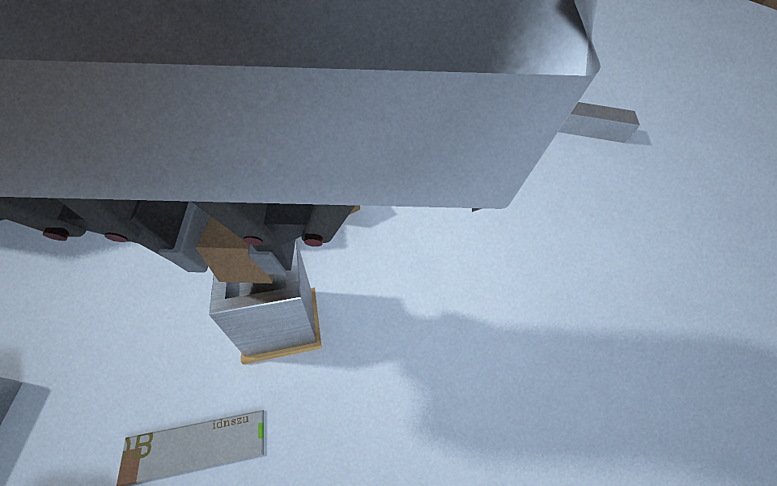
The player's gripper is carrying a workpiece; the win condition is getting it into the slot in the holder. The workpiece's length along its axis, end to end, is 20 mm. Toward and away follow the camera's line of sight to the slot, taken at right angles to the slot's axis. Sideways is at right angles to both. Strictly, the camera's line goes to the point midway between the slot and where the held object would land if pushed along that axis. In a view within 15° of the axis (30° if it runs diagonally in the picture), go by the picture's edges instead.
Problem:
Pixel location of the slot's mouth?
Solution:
(256, 273)
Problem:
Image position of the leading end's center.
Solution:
(251, 265)
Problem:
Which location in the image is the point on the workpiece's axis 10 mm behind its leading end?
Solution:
(243, 249)
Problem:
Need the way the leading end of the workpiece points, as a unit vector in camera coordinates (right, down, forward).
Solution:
[-0.03, 0.63, 0.78]
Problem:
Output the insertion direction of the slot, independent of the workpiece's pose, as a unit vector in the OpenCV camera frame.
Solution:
[-0.03, 0.62, 0.78]
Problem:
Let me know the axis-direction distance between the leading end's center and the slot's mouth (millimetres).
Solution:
4.3 mm
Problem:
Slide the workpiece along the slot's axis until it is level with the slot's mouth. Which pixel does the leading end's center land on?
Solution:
(254, 271)
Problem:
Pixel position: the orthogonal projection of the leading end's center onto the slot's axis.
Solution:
(253, 267)
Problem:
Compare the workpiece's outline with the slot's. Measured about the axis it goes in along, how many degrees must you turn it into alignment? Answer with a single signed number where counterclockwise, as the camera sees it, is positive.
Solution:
+14 degrees
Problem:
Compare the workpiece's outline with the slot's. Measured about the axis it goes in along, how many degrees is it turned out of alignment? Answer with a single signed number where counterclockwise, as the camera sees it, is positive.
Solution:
-14 degrees
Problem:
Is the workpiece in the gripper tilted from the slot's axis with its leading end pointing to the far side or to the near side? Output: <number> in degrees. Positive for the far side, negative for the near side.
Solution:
0
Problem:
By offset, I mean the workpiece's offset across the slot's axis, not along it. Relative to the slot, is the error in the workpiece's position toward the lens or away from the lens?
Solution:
Away from the lens
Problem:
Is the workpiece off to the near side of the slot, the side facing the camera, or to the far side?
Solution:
far
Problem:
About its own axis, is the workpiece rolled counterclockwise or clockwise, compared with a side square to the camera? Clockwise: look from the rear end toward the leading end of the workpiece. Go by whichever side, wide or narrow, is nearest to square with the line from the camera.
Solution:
Clockwise
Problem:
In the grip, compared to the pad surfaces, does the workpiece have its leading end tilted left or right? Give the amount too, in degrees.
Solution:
Left, 1°
